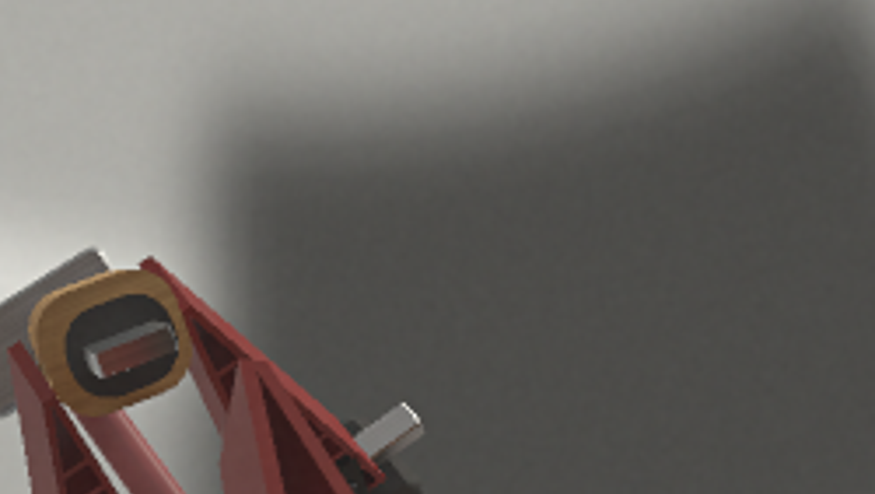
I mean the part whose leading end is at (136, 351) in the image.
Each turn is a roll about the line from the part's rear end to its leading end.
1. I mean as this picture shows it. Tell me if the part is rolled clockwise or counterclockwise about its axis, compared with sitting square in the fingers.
Clockwise

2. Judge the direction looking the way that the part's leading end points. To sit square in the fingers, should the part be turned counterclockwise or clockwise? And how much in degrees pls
12 deg clockwise

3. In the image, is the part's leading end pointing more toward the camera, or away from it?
Toward
